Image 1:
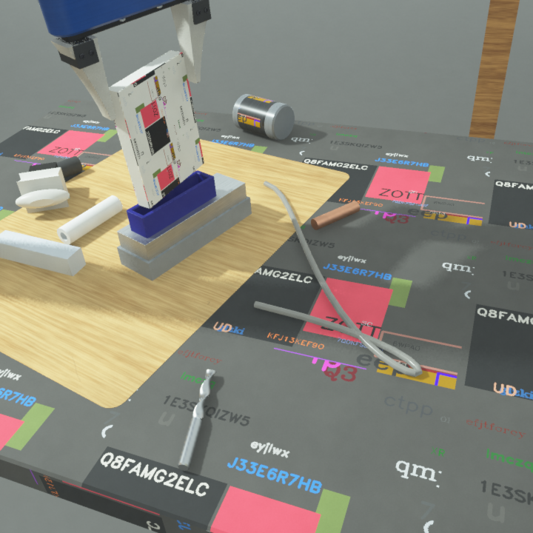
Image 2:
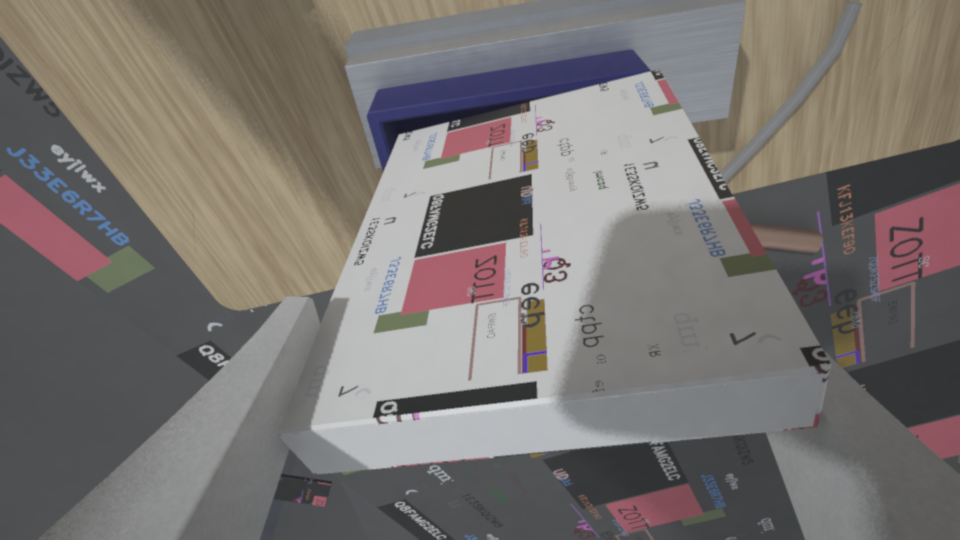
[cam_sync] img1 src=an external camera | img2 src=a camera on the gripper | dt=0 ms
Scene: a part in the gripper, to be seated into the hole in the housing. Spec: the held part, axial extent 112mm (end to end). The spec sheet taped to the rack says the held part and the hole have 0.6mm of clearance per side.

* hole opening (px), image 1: (171, 192)
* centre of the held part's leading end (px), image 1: (172, 183)
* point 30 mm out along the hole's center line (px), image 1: (166, 164)
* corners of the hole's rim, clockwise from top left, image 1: (132, 209), (197, 172), (208, 176), (143, 214)
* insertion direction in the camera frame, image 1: [0.06, 0.80, 0.60]
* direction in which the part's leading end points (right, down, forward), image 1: [0.10, 0.75, 0.66]
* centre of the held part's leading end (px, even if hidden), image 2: (526, 124)
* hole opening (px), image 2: (509, 127)
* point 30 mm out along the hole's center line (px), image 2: (515, 169)
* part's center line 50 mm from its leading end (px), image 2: (527, 210)
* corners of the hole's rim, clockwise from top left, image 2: (381, 123), (637, 84), (636, 130), (393, 165)
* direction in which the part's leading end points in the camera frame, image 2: [0.06, -0.64, 0.76]
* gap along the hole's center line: 6 mm
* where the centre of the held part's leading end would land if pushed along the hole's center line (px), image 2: (525, 116)
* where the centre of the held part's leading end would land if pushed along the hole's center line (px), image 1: (173, 189)
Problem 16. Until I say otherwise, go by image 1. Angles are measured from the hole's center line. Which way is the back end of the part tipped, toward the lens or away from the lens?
Toward the lens
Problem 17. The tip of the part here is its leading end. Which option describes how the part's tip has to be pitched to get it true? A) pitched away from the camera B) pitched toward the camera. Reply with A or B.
B
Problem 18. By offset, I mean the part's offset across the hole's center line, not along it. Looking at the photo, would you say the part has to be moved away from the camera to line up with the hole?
No
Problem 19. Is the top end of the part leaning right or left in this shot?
Left.
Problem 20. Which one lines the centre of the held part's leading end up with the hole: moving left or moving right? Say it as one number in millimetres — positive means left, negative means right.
2
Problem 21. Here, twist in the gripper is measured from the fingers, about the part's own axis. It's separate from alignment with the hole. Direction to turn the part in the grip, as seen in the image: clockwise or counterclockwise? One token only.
clockwise
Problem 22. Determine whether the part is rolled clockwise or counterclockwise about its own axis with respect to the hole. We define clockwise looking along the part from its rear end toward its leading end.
counterclockwise
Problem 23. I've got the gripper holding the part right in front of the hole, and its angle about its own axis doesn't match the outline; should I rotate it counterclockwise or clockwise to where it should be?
Rotate it 8° clockwise.
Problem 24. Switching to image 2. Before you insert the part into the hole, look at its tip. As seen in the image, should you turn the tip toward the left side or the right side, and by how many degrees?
The left side, 5 degrees
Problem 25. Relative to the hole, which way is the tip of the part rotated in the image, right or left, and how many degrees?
Right, 5 degrees
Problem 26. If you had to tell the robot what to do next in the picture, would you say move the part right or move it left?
I'd say move it left.
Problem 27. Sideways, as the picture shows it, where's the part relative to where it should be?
Too far right
